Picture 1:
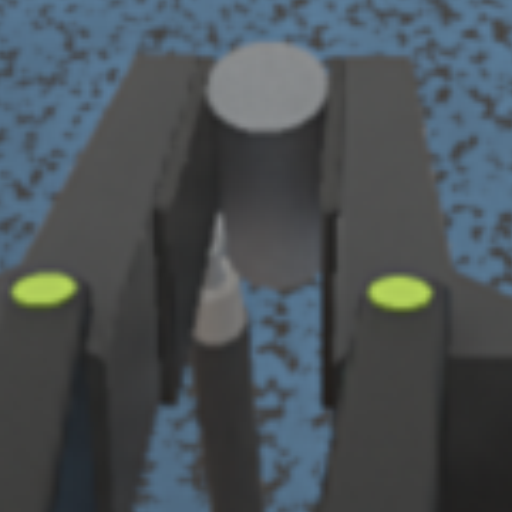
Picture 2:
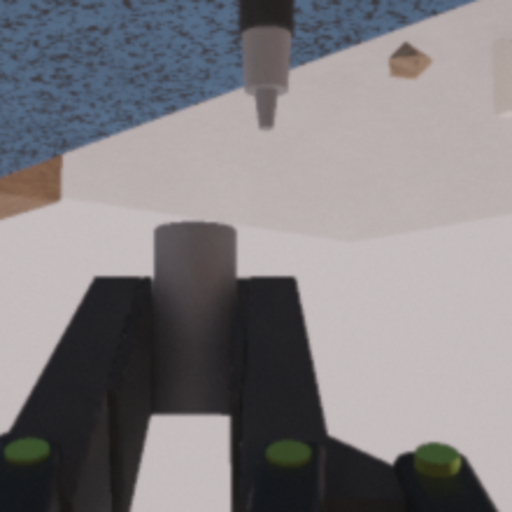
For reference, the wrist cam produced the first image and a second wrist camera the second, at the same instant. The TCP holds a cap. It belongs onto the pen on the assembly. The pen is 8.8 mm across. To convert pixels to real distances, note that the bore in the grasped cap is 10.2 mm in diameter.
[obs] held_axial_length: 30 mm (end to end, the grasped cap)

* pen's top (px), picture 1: x=207, y=248
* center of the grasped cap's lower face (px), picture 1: x=278, y=246
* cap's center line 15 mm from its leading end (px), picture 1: x=273, y=169
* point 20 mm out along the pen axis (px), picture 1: x=197, y=157
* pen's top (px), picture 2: x=266, y=128
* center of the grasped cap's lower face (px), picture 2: x=195, y=228
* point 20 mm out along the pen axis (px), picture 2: x=265, y=240
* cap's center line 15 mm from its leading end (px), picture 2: x=194, y=321
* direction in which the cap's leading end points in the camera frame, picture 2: [0.00, -0.98, 0.18]
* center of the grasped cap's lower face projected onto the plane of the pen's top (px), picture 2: x=197, y=104
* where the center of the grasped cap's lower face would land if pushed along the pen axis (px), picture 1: x=284, y=338
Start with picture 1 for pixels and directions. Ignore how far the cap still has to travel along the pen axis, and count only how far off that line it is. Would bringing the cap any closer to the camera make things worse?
Yes
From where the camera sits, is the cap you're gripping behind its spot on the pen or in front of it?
In front
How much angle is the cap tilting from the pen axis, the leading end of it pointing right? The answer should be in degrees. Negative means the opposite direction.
0
